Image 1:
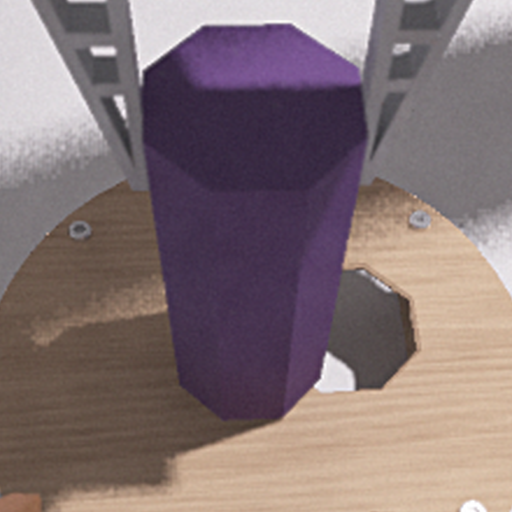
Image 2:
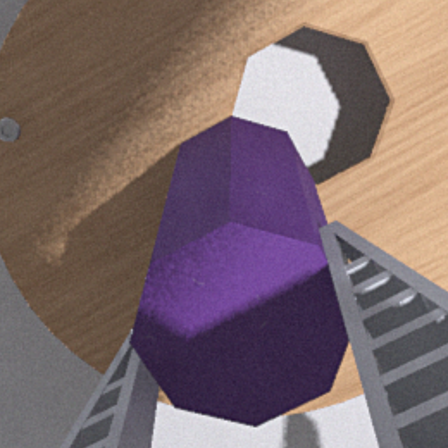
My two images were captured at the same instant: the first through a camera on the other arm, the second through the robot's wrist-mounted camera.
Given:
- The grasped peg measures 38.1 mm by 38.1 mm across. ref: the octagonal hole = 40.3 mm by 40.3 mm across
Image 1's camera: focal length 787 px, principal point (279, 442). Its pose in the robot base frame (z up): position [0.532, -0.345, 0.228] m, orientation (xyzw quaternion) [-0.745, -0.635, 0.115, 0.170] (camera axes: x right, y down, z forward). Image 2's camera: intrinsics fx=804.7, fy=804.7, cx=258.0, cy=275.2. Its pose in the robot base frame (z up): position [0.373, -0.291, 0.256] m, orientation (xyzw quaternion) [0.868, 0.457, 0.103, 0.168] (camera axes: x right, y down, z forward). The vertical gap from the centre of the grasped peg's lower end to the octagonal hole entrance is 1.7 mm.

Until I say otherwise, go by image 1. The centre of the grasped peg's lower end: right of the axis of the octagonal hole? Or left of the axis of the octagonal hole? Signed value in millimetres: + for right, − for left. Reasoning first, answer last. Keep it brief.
Leading end at (248, 356), octagonal hole at (343, 325)
Gap along the axis ≈ 1.7 mm
Pushed straight in, it lands at (248, 359)
Its miss has a component of 90.0 px left
Scale that way ≈ 3.59 px/mm
Offset = 90.0 / 3.59 = 25.1 mm
Answer: -25.1
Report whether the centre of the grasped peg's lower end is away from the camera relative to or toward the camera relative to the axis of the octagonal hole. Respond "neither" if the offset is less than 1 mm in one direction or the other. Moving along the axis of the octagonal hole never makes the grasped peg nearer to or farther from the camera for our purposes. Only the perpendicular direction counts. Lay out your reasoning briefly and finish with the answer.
Image 1: leading end at (248, 356), octagonal hole at (343, 325)
Image 2: leading end at (240, 188), octagonal hole at (311, 109)
Let g be the gap along the axis, d the offset away from image 1's camera, and s the offset to the right in image 1
s ≈ -25.1 mm
In image 1 it looks -13.4 mm out along the axis: 0.54 g + 0.84 d + 0.09 s = -13.4
In image 2 it looks 11.5 mm out along the axis: 0.21 g - 0.97 d + 0.12 s = 11.5
Solving: g = 2.0 mm, d = -14.5 mm
Answer: Toward
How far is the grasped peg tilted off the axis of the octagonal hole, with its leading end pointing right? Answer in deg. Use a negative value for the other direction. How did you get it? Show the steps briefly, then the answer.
Leading end at (248, 356)
50 mm back along its center line: (251, 241)
If it were straight, that would be at (251, 240)
The difference has a component of 0.3 px right
At about 4.65 px/mm, that's 0.3 / 4.65 = 0.1 mm
Its rear end leans asin(0.1 / 50) = 0° that way
Answer: 0
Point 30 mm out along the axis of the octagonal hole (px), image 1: (358, 260)
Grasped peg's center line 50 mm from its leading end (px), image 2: (241, 254)
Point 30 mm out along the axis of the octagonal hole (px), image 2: (322, 134)
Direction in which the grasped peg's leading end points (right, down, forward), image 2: [-0.03, -0.39, 0.92]
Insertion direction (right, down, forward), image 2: [-0.03, -0.39, 0.92]
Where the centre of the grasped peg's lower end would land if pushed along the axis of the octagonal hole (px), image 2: (240, 186)
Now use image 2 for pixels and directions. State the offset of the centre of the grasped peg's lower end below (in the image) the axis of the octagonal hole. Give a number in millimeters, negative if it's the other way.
21.6
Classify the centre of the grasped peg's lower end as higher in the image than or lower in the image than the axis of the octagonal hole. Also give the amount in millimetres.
Lower, 21.6 mm
